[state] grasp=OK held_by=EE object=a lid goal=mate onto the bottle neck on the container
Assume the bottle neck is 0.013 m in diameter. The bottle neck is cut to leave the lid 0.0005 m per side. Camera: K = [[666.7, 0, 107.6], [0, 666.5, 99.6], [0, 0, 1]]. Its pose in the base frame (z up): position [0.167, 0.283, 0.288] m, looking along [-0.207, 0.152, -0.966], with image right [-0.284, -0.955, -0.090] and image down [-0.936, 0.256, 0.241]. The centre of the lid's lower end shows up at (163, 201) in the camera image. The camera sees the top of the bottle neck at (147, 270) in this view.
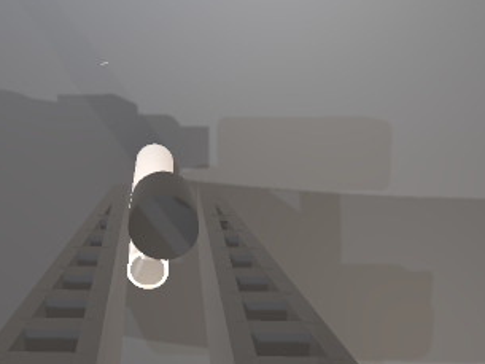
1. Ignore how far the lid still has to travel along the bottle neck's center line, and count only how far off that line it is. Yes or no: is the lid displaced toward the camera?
Yes
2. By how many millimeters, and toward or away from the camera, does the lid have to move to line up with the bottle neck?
26.1 mm away from the camera.
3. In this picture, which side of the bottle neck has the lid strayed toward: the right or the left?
It has strayed toward the right.
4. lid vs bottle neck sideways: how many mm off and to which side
3.6 mm, right
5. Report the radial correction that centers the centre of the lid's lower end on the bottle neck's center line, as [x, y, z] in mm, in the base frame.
[-23.7, 11.6, 0.0]
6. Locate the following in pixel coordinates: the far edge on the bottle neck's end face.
(146, 289)
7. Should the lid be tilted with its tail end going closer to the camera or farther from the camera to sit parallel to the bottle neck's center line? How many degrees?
farther, 1°
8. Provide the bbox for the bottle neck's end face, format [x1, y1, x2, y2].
[126, 250, 168, 289]
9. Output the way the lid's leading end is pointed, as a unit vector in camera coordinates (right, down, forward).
[0.08, -0.23, 0.97]
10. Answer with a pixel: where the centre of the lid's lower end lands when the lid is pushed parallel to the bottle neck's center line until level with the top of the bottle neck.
(163, 191)
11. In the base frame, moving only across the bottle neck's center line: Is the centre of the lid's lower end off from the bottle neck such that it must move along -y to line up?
no
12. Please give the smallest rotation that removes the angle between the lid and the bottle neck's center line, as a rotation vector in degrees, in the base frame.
[-1, 0, 0]
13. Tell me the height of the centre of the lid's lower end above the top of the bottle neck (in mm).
7.8 mm
